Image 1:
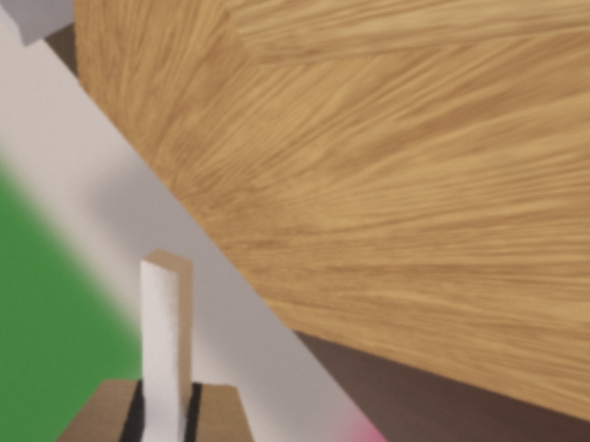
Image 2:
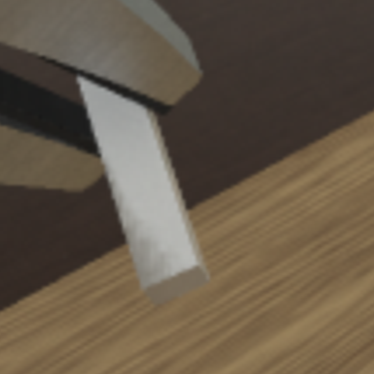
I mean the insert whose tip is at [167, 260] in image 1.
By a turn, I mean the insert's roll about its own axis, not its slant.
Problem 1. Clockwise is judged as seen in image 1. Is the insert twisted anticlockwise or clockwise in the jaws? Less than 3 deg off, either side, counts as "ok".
Clockwise

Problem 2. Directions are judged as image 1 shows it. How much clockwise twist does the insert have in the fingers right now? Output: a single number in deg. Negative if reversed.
26

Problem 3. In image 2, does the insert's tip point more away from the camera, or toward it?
Toward
